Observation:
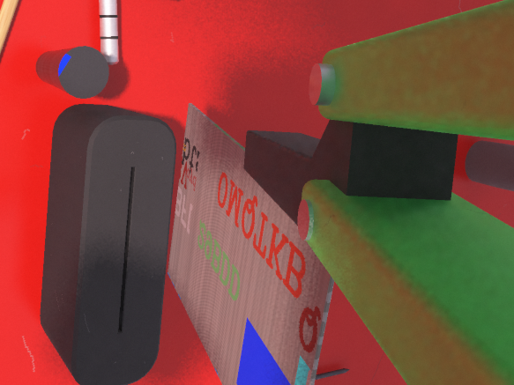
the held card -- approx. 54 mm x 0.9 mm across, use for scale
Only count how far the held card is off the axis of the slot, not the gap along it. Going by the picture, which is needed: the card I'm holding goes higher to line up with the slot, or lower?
lower
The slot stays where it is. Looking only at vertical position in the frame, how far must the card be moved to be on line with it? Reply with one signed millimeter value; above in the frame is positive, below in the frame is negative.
-22 mm
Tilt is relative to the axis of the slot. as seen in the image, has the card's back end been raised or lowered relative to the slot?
it's been lowered.
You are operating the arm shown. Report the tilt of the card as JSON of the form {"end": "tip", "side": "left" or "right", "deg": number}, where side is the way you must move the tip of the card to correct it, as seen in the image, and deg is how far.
{"end": "tip", "side": "left", "deg": 12}
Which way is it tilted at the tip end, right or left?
right
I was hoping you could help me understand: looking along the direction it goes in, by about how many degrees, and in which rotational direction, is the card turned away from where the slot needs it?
2° counterclockwise
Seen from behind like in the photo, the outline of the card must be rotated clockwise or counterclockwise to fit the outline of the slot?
clockwise
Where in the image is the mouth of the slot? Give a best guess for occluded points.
[126, 250]
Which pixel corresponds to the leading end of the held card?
[178, 190]
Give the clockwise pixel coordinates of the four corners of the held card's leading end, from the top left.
[187, 107], [190, 107], [170, 268], [167, 268]
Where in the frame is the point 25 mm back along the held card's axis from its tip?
[204, 226]
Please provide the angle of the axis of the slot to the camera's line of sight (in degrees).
30
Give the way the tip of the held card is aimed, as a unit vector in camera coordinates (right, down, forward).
[-0.27, -0.26, 0.93]
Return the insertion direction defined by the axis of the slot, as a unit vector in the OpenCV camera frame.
[-0.47, -0.12, 0.87]
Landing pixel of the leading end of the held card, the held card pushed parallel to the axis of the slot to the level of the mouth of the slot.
[154, 179]
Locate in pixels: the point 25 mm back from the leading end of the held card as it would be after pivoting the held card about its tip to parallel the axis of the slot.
[223, 212]
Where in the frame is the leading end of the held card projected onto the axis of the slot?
[149, 268]
